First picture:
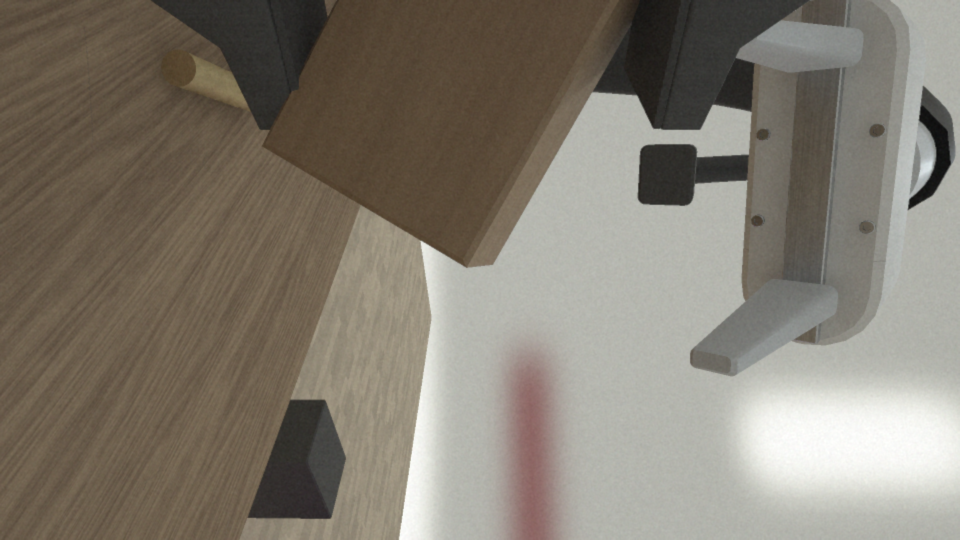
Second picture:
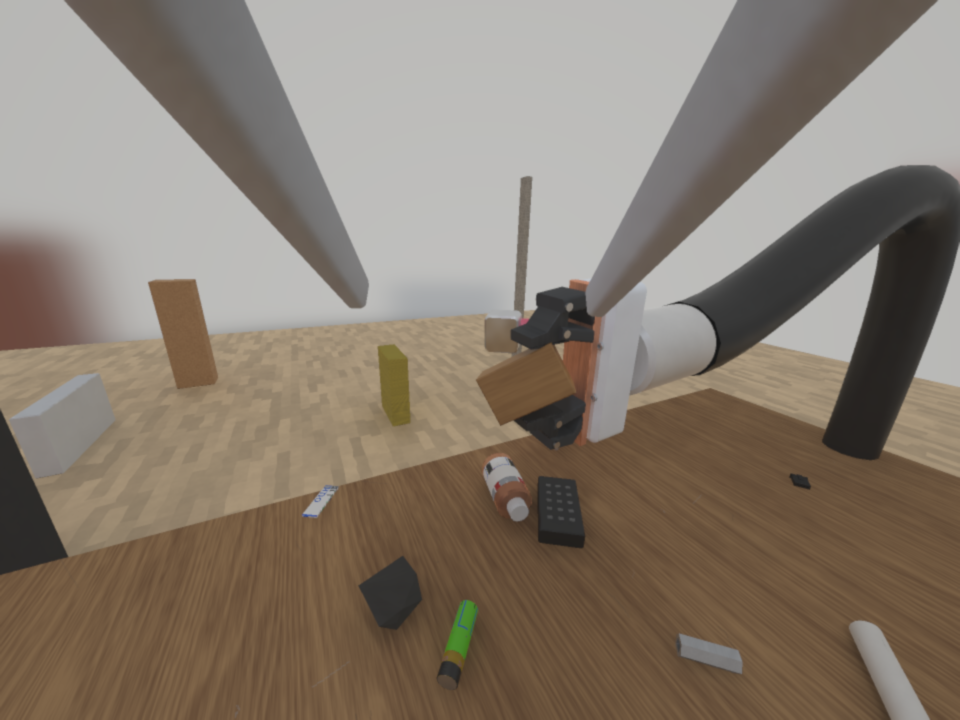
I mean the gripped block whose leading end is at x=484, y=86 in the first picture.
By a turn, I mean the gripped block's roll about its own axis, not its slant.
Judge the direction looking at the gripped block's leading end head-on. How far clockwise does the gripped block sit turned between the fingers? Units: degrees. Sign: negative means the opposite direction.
-30
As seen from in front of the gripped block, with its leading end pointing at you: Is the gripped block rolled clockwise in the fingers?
No
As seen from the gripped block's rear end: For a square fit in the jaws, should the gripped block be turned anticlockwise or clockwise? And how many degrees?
Anticlockwise, 30°
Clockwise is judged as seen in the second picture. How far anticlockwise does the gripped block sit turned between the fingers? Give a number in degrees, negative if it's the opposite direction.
30
